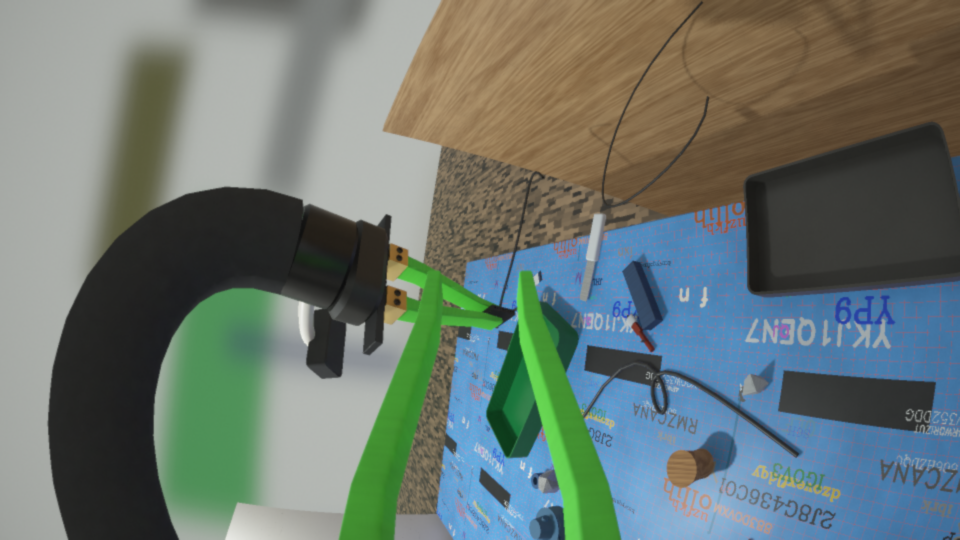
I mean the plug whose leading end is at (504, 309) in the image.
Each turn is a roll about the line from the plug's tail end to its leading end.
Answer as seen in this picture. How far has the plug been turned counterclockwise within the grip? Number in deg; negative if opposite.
5.1
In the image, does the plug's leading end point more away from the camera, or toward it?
toward
